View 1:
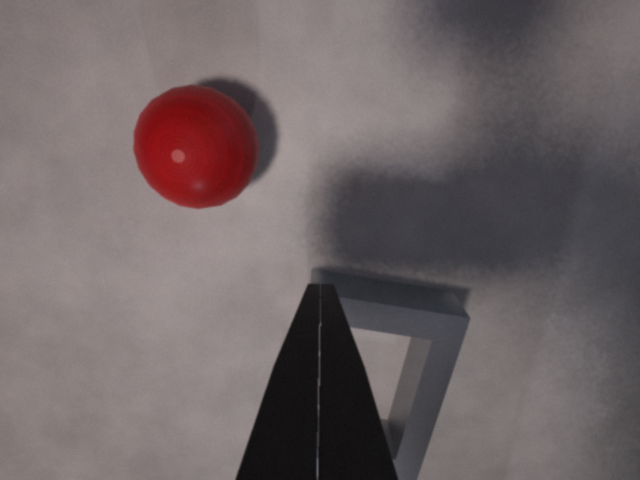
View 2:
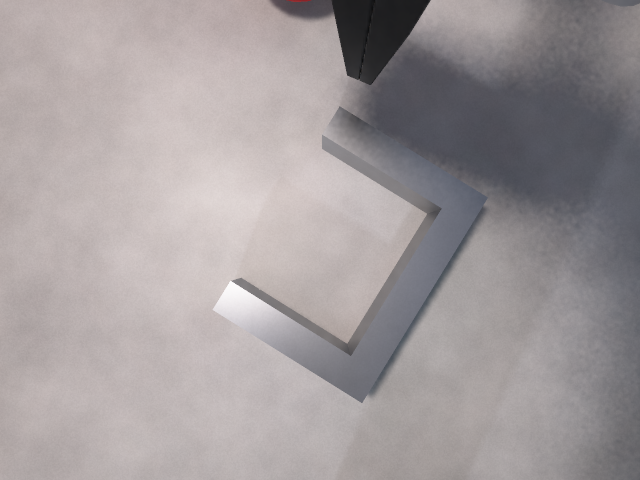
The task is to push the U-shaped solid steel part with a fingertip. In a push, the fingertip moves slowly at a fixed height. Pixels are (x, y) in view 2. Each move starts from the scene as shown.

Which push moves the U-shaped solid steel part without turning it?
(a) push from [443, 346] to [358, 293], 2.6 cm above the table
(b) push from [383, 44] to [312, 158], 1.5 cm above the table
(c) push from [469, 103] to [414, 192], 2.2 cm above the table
(c)
